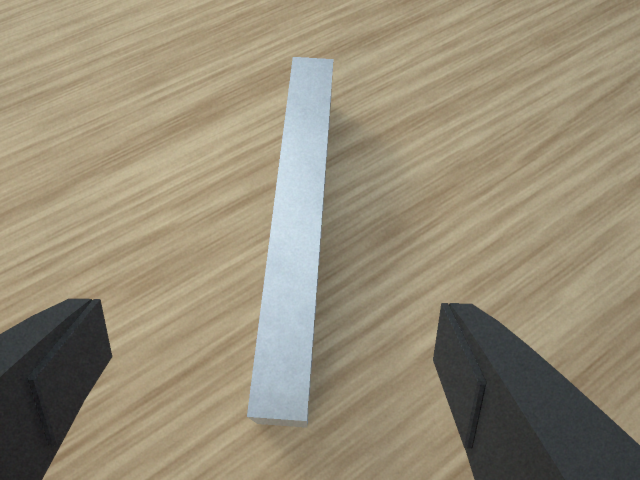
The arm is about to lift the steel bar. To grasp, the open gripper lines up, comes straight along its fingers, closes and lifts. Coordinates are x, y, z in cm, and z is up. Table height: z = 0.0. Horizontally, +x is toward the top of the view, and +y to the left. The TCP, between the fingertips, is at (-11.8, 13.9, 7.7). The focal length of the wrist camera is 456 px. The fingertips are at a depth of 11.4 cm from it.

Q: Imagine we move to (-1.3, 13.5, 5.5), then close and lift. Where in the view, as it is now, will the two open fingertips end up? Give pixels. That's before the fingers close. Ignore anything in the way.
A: (192, 79) and (401, 83)

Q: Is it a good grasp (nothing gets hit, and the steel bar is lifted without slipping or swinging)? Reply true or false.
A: false
